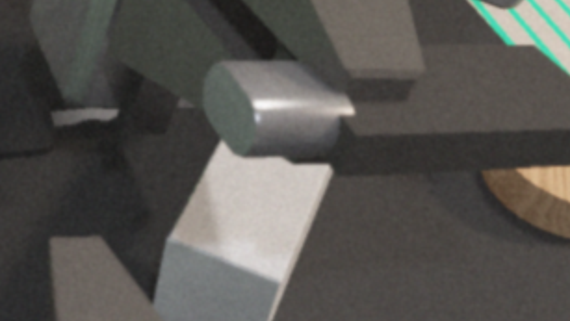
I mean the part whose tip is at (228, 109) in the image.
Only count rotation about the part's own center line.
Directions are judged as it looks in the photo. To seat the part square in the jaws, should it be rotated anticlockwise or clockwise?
clockwise

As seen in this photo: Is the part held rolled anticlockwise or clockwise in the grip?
anticlockwise

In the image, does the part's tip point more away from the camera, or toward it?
toward
